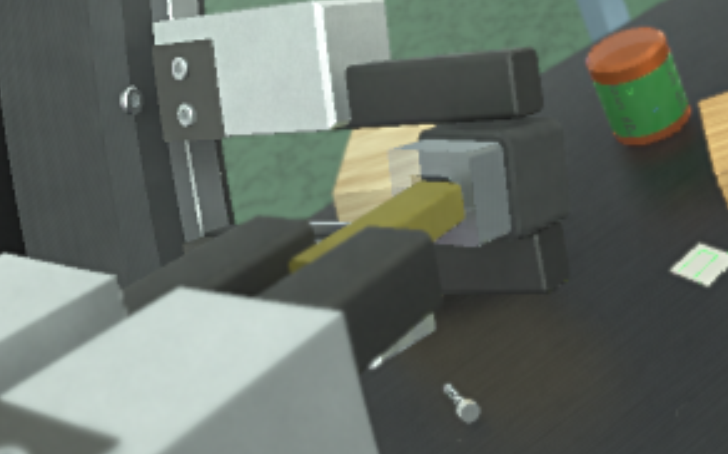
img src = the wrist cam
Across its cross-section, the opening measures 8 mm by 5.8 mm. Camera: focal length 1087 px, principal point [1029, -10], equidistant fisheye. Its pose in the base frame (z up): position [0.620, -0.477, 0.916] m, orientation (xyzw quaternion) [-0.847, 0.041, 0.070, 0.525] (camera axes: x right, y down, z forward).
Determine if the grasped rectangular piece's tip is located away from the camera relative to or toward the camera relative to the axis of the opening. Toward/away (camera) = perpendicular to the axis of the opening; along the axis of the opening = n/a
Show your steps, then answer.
Leading end at [440, 200], opening at [431, 197]
Gap along the axis ≈ 0.9 mm
Pushed straight in, it lands at [444, 199]
Its miss has a component of 11.1 px toward the camera
Scale that way ≈ 5.03 px/mm
Offset = 11.1 / 5.03 = 2.2 mm
=> toward
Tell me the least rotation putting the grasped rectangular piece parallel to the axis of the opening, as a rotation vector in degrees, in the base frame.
[-7, -2, -6]
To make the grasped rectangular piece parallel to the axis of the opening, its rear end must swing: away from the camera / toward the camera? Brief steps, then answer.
Leading end at [440, 200]
10 mm back along its center line: [405, 224]
If it were straight, that would be at [396, 216]
The difference has a component of 4.7 px toward the camera
At about 5.14 px/mm, that's 4.7 / 5.14 = 0.9 mm
Its rear end leans asin(0.9 / 10) = 5° that way, so its leading end points away from the camera
=> away
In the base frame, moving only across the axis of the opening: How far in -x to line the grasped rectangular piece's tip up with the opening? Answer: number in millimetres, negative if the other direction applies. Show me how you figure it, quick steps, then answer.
Move down in the image ≈ -0.9 mm, along [0.19, -0.42, -0.89]
Move away from the camera ≈ 2.2 mm, along [-0.98, -0.02, -0.20]
x: -0.9 × 0.19 + 2.2 × -0.98 = -2.3 mm
=> 2.3
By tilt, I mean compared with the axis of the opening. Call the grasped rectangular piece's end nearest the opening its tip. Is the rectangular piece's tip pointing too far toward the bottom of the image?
No
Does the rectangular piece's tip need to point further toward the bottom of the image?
Yes
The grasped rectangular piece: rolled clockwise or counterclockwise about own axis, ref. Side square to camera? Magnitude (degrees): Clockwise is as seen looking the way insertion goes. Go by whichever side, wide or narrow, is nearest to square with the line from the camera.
30° clockwise
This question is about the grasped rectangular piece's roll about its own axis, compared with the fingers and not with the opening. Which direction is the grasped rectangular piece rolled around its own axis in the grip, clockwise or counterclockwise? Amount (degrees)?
0°
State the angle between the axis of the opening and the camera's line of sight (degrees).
41
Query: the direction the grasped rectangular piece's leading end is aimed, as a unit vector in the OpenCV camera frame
[0.00, -0.14, 0.99]
